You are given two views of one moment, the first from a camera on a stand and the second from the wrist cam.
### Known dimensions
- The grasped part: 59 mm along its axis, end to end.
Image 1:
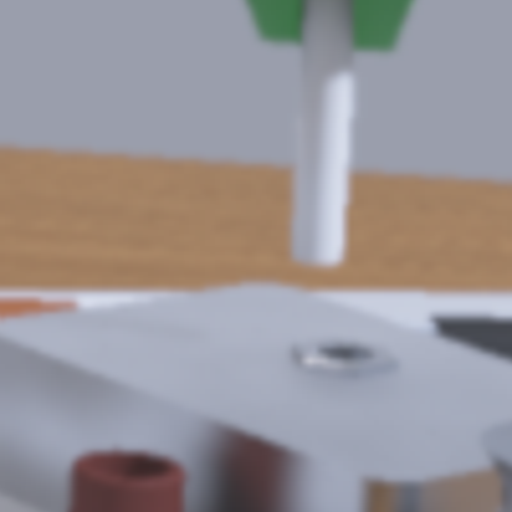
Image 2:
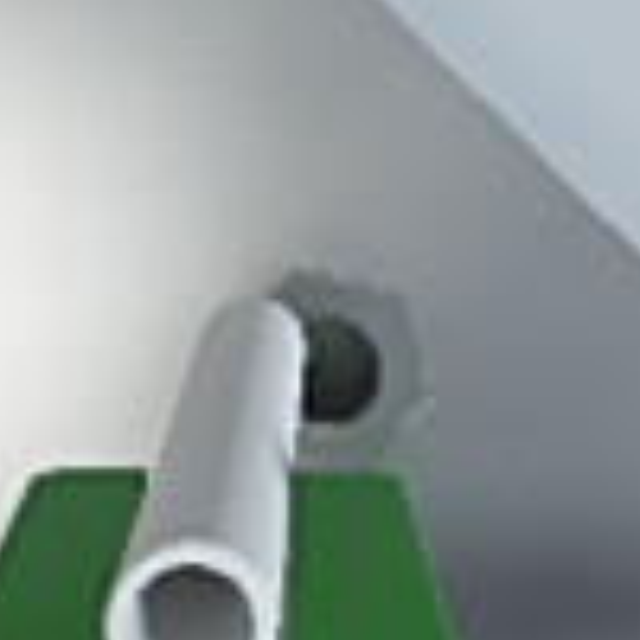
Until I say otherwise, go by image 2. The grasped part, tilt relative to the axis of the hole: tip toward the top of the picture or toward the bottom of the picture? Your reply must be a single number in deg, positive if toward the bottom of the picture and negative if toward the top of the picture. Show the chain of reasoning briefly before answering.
Tip at [250, 348]
50 mm back along its center line: [204, 562]
If it were straight, that would be at [227, 446]
The difference has a component of 117.2 px toward the bottom of the picture
At about 18.15 px/mm, that's 117.2 / 18.15 = 6.5 mm
Its back end leans asin(6.5 / 50) = 7° that way, so its tip points toward the top of the picture
So: -7
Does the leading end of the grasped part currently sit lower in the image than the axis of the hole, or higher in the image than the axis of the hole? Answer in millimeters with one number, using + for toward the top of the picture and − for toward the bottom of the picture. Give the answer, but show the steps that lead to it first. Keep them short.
Tip at [250, 348], hole at [328, 372]
Gap along the axis ≈ 15.7 mm
Pushed straight in, it lands at [255, 329]
Its miss has a component of 44.0 px toward the top of the picture
Scale that way ≈ 11.09 px/mm
Offset = 44.0 / 11.09 = 4.0 mm
So: 4.0
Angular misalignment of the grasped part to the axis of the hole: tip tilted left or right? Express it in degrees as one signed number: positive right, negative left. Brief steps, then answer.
Tip at [250, 348]
50 mm back along its center line: [204, 562]
If it were straight, that would be at [227, 446]
The difference has a component of 22.0 px left
At about 17.78 px/mm, that's 22.0 / 17.78 = 1.2 mm
Its back end leans asin(1.2 / 50) = 1° that way, so its tip points right
So: 1
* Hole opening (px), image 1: [345, 352]
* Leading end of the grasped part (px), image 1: [316, 255]
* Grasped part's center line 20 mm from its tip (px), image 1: [322, 145]
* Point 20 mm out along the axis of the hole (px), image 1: [355, 239]
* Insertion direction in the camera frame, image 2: [-0.05, 0.10, 0.99]
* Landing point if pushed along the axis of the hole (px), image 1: [308, 343]
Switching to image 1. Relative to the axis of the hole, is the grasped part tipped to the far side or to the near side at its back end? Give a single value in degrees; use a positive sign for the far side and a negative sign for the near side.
-7
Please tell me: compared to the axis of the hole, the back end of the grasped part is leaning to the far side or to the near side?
Near side
